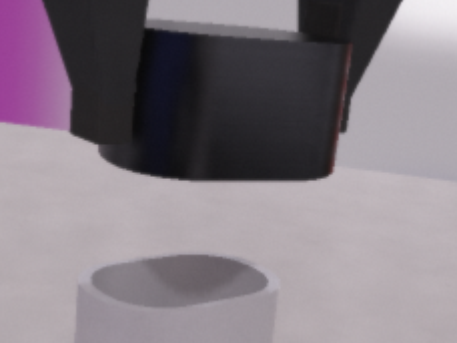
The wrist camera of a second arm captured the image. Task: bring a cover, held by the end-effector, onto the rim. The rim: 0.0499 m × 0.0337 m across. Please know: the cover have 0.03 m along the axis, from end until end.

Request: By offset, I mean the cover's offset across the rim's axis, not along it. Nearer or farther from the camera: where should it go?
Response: nearer

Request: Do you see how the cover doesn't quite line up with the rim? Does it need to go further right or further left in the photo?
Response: It needs to go further left.

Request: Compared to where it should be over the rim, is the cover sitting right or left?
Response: right

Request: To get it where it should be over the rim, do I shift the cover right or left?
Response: left
